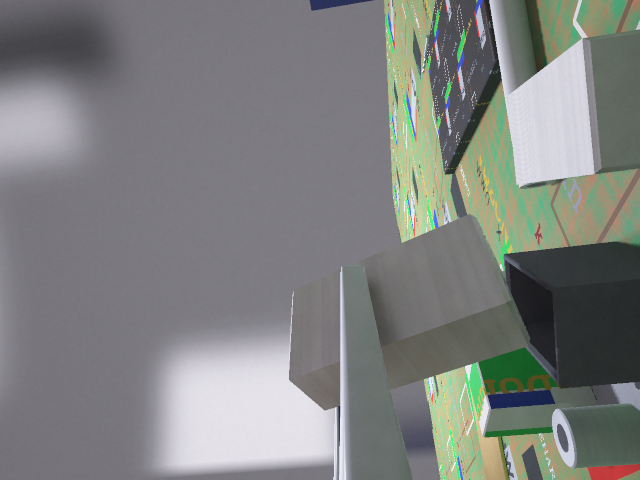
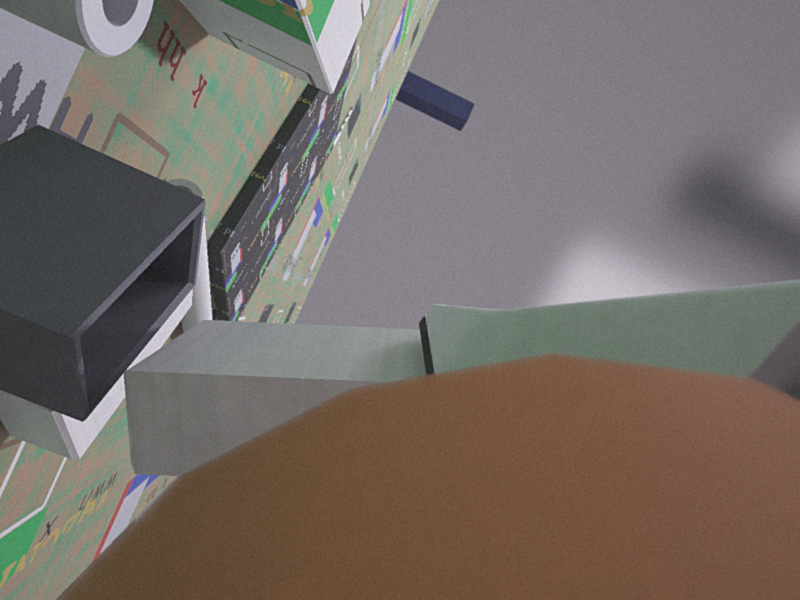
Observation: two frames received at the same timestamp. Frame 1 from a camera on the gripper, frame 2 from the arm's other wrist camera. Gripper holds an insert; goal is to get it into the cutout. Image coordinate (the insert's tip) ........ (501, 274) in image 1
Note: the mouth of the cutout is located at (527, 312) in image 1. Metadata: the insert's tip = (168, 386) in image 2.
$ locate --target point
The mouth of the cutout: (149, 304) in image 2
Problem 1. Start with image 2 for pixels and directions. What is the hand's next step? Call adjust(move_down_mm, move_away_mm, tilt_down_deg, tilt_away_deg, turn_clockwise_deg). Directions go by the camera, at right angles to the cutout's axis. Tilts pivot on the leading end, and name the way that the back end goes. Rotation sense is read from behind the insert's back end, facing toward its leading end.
adjust(-13.0, -8.1, 19, 11, -31)
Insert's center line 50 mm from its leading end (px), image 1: (339, 335)
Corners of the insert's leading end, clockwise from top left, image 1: (476, 217), (494, 254), (530, 338), (511, 299)
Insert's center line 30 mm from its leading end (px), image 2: (315, 392)
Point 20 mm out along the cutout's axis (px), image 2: (247, 346)
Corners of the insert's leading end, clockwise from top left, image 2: (123, 374), (196, 325), (200, 394), (131, 464)
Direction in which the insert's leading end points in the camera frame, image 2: [-1.00, -0.05, -0.01]
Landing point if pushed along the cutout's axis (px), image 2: (129, 370)
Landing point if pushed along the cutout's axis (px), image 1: (533, 270)
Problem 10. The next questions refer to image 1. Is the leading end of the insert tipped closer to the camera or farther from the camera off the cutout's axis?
Closer
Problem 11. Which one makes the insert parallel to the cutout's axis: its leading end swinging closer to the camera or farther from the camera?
Farther
